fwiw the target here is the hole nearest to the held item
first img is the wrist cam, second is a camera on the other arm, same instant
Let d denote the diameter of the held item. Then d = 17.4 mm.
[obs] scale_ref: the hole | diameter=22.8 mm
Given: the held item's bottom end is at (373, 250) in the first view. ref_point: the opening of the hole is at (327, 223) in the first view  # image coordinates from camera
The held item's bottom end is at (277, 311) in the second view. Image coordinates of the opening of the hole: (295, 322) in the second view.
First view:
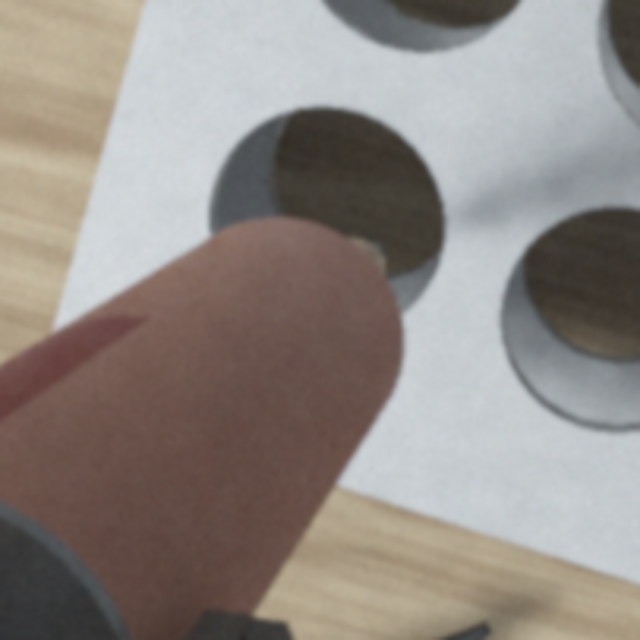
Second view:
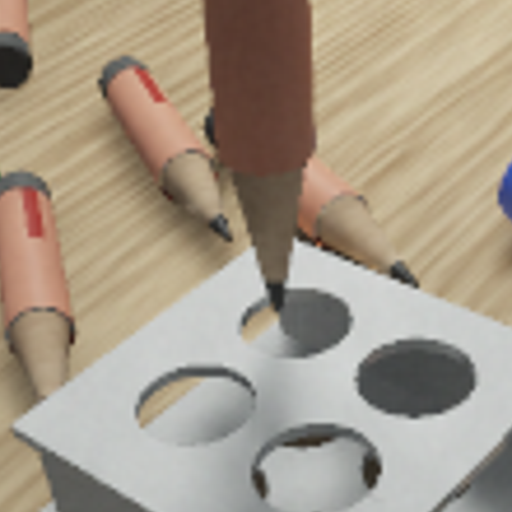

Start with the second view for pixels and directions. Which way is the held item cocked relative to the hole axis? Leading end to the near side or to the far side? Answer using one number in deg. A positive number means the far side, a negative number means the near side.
1.0
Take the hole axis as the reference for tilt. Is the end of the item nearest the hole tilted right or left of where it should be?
left
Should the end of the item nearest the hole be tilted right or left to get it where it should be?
right
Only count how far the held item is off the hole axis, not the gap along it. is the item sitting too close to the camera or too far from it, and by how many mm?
too close to the camera, 4.5 mm
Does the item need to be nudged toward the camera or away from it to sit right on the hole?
Away from it
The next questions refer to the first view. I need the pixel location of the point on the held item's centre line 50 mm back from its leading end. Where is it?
(229, 390)
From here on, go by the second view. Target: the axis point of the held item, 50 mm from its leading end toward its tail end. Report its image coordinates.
(261, 76)
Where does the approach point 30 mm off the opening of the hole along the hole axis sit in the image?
(281, 194)
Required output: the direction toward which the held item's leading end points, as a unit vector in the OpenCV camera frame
[0.05, 0.75, 0.66]
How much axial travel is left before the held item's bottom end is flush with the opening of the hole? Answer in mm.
6.7 mm
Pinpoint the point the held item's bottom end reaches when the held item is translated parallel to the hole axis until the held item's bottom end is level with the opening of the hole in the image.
(280, 338)
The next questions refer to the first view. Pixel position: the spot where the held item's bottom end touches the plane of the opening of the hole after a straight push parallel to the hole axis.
(385, 234)
